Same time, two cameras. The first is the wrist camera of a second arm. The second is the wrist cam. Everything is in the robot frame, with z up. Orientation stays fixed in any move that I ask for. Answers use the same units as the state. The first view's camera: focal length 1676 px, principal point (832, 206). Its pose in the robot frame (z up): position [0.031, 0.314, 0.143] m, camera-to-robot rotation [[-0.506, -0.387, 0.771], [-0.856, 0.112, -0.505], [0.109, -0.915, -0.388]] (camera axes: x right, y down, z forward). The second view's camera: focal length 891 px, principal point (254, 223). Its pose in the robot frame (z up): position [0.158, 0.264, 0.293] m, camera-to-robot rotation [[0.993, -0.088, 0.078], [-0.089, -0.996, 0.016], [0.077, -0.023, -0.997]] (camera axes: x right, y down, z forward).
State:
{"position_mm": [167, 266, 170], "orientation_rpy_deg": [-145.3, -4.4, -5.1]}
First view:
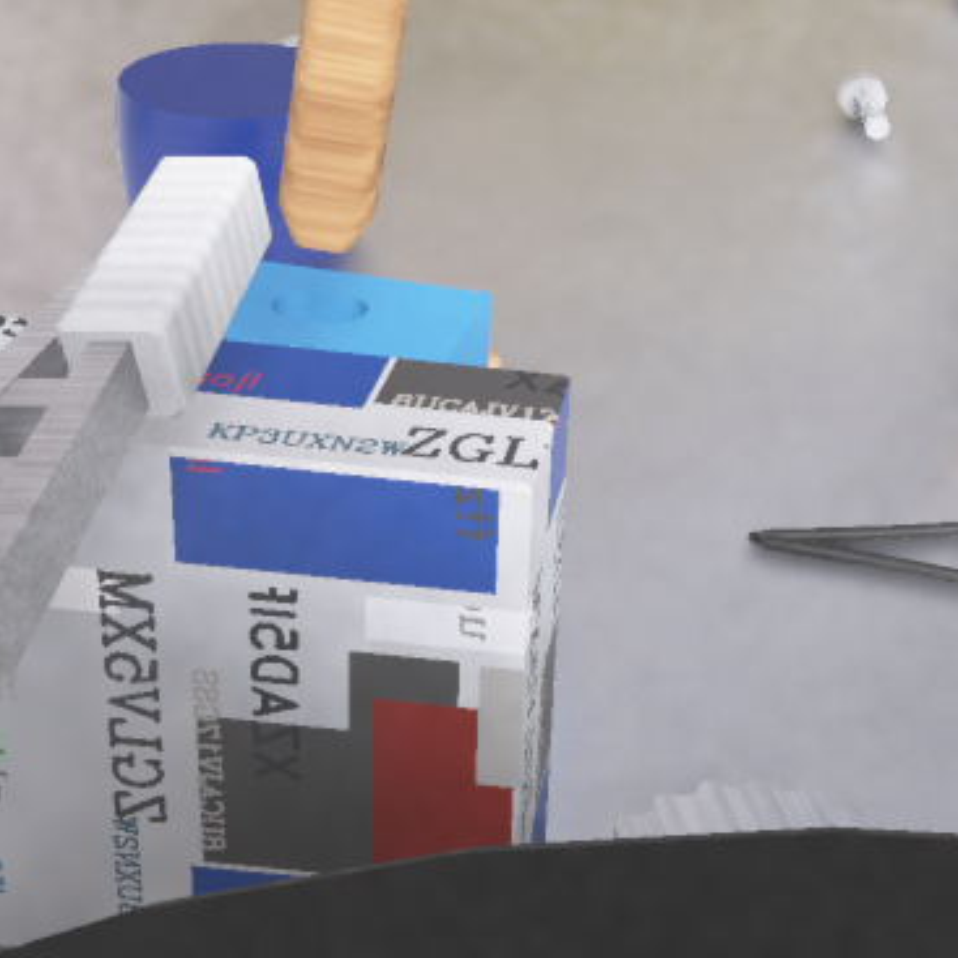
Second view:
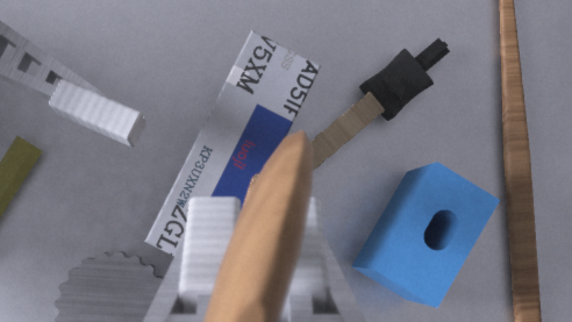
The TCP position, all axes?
[167, 266, 170]

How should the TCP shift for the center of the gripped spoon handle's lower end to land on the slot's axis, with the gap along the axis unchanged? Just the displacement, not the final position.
[56, -14, 0]

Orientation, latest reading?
[-145.3, -4.4, -5.1]

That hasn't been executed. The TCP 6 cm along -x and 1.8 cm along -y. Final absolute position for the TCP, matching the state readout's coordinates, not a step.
[107, 248, 170]
